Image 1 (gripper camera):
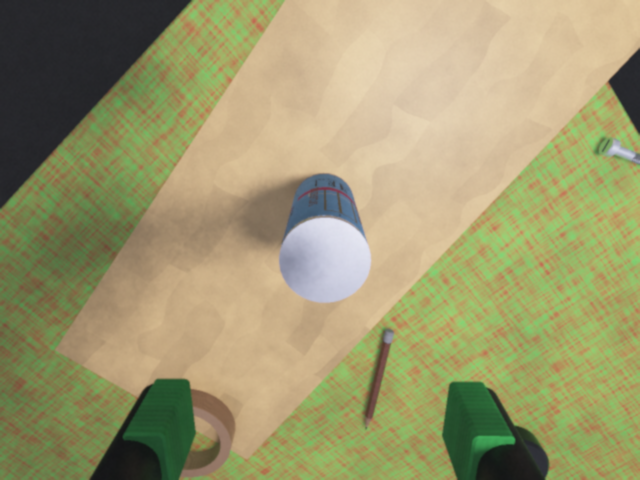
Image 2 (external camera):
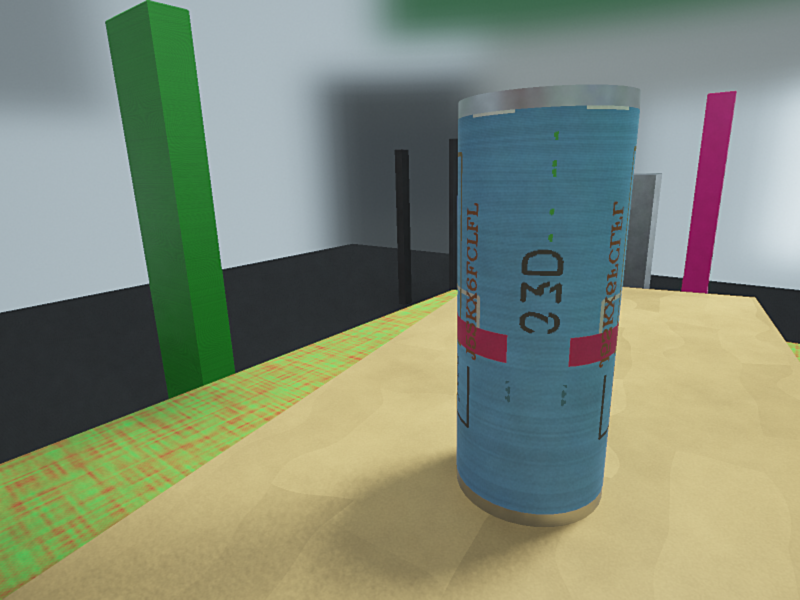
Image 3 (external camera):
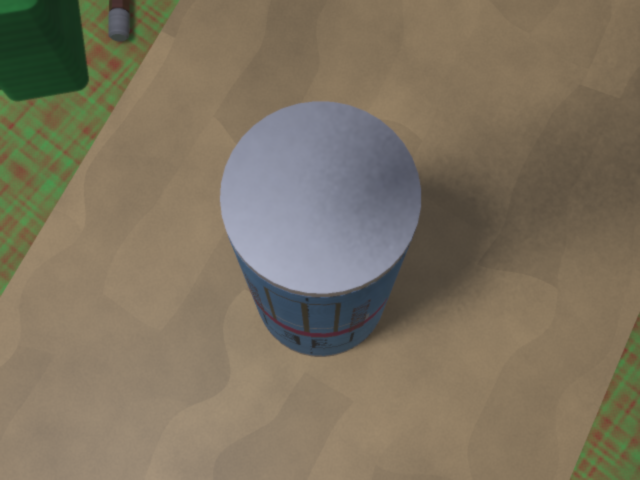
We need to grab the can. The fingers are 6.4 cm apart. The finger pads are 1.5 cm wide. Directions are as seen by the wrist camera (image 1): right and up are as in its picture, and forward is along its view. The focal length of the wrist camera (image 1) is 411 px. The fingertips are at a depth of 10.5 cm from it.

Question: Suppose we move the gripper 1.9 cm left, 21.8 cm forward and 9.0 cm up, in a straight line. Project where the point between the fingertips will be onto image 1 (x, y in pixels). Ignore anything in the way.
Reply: [295, 180]

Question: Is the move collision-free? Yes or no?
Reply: No

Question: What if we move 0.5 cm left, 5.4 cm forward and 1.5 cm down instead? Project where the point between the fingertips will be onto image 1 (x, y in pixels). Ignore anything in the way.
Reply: [305, 388]

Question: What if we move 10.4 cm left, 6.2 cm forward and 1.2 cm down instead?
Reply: [64, 375]

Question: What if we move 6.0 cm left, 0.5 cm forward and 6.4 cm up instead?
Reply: [94, 161]

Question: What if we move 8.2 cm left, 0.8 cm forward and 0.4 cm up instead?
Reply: [20, 381]
